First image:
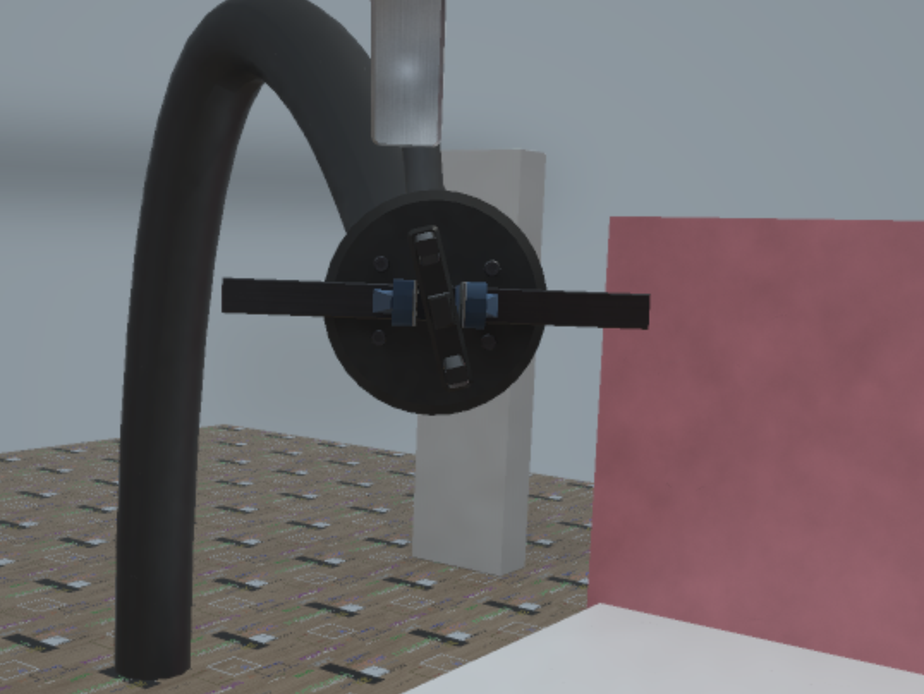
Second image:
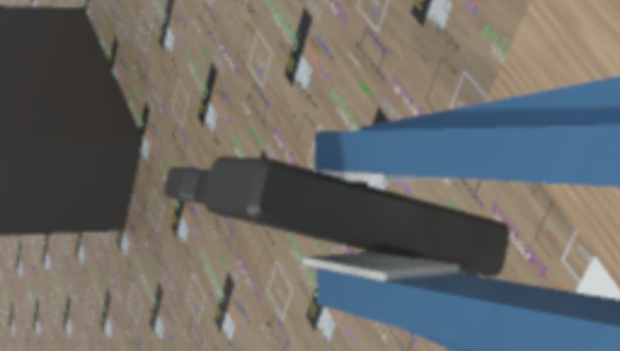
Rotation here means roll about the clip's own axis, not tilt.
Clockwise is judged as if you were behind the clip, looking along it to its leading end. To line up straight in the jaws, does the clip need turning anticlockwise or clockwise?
anticlockwise
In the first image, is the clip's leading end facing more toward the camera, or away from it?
toward
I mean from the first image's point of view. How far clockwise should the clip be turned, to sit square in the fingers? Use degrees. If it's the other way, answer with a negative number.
15.4
